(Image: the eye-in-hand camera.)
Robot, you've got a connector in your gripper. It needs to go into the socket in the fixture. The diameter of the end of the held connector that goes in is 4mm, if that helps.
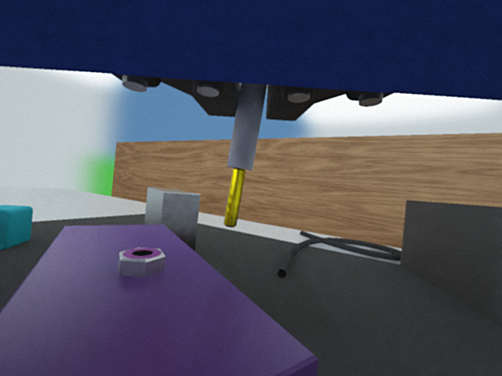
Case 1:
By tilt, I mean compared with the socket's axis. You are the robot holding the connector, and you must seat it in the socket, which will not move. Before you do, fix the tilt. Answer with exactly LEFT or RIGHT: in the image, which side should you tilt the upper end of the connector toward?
LEFT

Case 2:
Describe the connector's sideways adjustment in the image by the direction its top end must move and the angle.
Left, 4°

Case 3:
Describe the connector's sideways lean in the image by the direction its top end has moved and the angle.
Right, 4°

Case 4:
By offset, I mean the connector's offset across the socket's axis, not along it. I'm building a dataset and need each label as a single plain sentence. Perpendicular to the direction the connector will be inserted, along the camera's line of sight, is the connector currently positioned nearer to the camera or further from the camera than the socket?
It is positioned further from the camera.

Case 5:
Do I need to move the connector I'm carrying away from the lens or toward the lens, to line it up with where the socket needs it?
I need to move it toward the lens.

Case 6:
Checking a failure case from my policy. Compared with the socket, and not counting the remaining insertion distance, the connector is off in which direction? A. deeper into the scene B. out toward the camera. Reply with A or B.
A

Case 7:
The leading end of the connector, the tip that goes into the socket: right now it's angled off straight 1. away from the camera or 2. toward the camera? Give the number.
1

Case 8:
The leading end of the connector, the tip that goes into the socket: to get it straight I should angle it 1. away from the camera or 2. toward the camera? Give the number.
2

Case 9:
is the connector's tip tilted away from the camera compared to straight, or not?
yes

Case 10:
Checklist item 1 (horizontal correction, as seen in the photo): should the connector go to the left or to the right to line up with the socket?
Left
